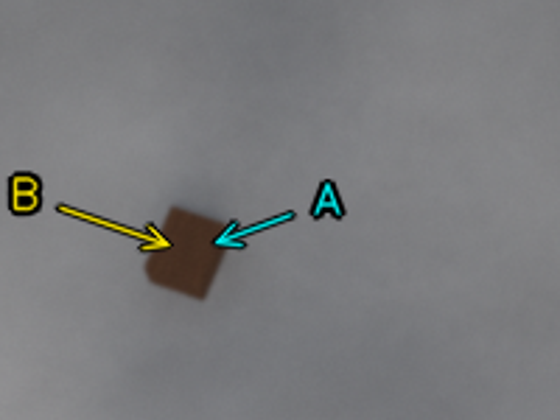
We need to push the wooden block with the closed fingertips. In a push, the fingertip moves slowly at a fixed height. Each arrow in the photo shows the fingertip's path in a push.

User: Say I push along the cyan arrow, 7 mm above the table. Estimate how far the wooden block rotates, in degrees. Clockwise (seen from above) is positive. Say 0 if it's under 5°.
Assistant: -16
